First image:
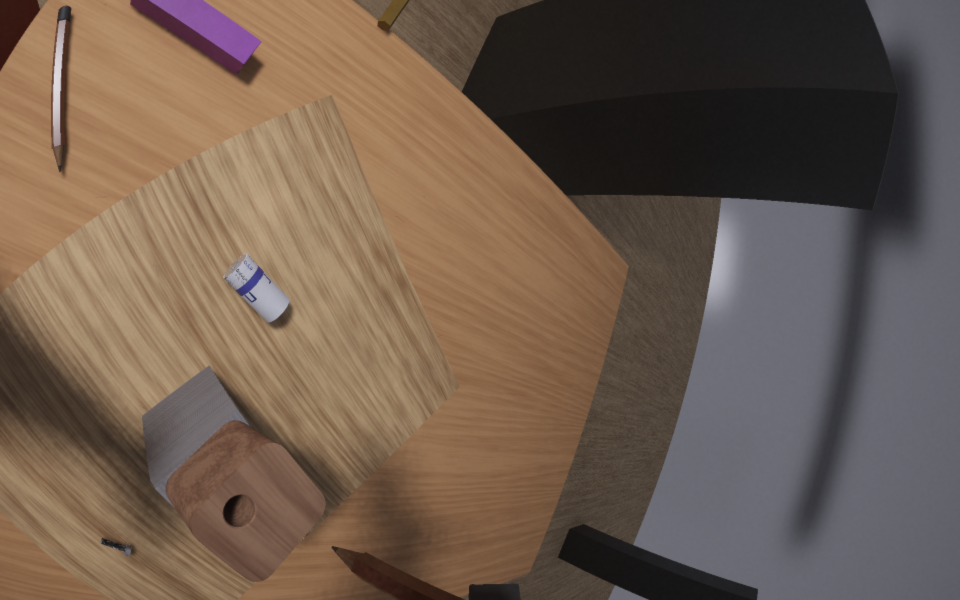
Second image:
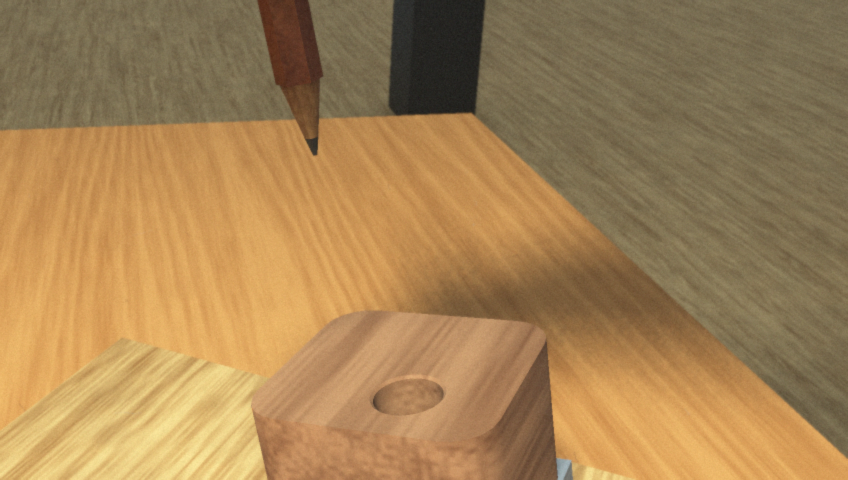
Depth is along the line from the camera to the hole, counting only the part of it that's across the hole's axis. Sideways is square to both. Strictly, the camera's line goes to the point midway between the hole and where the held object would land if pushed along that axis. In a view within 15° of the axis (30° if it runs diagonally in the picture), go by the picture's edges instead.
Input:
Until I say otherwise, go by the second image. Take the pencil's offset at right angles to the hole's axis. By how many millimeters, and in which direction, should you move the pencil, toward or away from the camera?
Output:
6.1 mm toward the camera
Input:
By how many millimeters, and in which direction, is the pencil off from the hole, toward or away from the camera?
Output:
6.1 mm away from the camera
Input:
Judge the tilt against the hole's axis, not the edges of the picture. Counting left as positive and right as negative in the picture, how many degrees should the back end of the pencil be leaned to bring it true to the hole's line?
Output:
-2°
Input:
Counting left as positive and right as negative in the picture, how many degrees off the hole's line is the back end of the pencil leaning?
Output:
2°
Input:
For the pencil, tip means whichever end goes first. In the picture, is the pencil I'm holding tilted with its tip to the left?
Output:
No
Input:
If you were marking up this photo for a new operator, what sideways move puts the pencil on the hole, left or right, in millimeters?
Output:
Right, 12.9 mm
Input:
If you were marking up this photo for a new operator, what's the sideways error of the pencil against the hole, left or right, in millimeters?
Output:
Left, 12.9 mm
